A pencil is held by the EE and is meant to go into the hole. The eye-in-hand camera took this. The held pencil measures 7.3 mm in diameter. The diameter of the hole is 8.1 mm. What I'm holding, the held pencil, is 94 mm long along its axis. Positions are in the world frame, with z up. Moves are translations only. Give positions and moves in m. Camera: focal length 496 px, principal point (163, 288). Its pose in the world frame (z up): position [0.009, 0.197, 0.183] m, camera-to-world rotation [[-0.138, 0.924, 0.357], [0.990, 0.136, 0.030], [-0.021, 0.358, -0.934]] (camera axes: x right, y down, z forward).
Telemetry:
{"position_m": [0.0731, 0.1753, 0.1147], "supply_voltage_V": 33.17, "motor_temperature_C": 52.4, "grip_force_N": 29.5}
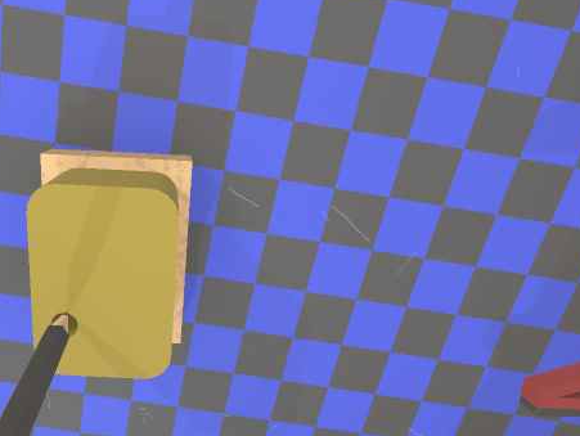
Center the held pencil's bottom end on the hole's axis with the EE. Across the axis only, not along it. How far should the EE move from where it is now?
[0.0042, -0.0004, 0.0000]
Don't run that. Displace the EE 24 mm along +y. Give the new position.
[0.0731, 0.1993, 0.1147]
